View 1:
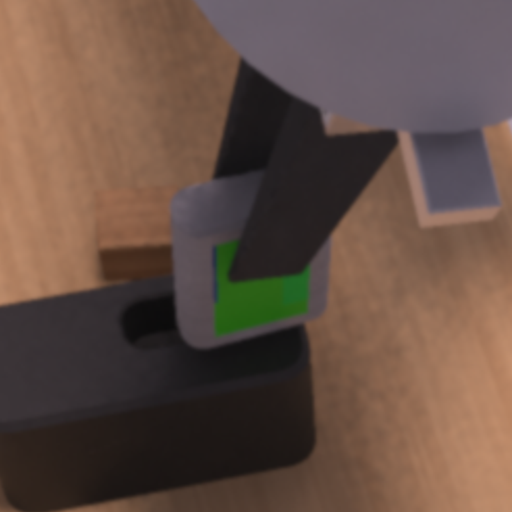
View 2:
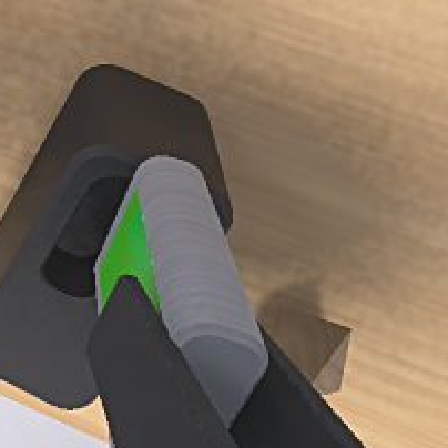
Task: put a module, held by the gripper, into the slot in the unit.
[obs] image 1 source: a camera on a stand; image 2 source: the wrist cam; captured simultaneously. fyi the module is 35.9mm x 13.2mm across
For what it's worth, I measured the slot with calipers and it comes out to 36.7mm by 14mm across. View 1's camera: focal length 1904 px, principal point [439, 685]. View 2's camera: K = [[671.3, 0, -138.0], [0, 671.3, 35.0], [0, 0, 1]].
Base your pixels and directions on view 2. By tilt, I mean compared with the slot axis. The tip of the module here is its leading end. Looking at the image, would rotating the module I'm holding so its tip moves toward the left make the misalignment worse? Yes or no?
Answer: Yes

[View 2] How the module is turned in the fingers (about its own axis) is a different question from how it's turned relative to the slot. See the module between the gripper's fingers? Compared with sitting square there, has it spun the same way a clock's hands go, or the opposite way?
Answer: It has spun the opposite way to a clock's hands, by 5.8°.

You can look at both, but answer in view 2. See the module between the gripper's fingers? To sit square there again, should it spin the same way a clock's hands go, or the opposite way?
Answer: It should spin the same way as a clock's hands, by 5.8°.

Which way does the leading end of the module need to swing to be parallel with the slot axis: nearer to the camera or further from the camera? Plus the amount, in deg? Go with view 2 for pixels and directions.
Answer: 1.5° nearer

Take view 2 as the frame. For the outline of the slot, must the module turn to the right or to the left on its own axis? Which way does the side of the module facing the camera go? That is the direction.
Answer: Right

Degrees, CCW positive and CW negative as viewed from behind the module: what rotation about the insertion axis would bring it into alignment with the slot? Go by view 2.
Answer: -7.0°

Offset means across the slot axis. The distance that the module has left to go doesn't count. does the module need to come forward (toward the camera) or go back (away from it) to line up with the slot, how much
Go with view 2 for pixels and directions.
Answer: back, 8.7 mm

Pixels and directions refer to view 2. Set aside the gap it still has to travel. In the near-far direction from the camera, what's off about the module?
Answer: It's too near the camera.

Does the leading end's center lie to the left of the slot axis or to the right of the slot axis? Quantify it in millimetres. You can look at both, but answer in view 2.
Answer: 10.3 mm right
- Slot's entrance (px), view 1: [198, 312]
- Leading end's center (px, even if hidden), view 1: [252, 313]
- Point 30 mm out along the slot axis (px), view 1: [186, 235]
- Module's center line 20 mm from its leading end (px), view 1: [252, 265]
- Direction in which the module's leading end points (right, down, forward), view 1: [-0.09, 0.36, 0.93]
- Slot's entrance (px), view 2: [96, 242]
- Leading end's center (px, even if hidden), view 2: [145, 224]
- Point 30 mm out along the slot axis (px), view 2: [93, 347]
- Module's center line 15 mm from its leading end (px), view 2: [155, 273]
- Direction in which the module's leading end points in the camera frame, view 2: [0.25, -0.37, 0.90]
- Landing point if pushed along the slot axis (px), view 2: [145, 214]
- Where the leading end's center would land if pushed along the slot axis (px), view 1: [253, 321]
